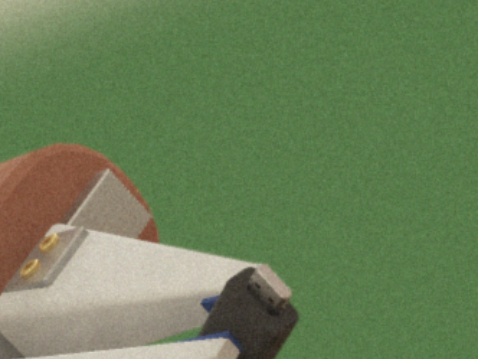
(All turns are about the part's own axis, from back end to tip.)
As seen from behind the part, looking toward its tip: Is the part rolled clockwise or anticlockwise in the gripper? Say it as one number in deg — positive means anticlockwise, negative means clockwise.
19
